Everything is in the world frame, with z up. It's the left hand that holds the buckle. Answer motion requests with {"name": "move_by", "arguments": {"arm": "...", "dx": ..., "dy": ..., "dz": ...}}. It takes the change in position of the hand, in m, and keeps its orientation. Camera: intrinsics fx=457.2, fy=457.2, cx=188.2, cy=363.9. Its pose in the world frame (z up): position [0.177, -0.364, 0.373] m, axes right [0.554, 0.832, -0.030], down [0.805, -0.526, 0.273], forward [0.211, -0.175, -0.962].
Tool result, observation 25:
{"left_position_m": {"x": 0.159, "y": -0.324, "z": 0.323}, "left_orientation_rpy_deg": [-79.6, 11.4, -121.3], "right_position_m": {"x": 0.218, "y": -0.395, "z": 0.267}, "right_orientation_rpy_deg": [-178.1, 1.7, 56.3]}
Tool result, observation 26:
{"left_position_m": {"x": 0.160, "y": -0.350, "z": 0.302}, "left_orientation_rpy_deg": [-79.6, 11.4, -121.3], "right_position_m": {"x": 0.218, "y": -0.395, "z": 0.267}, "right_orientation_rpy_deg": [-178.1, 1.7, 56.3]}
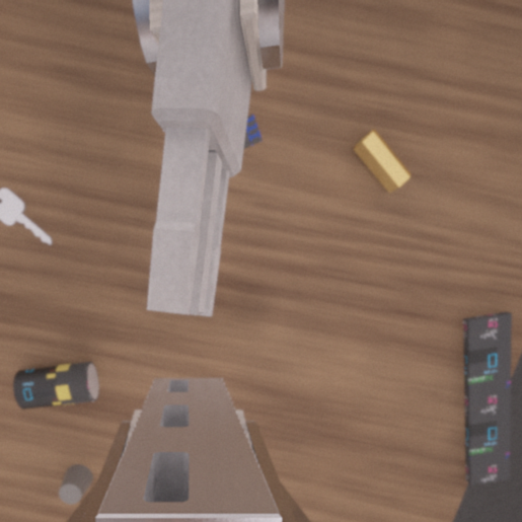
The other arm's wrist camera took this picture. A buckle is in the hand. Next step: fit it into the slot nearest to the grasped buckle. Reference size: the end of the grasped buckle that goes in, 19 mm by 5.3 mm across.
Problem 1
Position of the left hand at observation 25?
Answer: {"x": 0.159, "y": -0.324, "z": 0.323}
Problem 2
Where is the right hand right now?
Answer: {"x": 0.218, "y": -0.395, "z": 0.267}
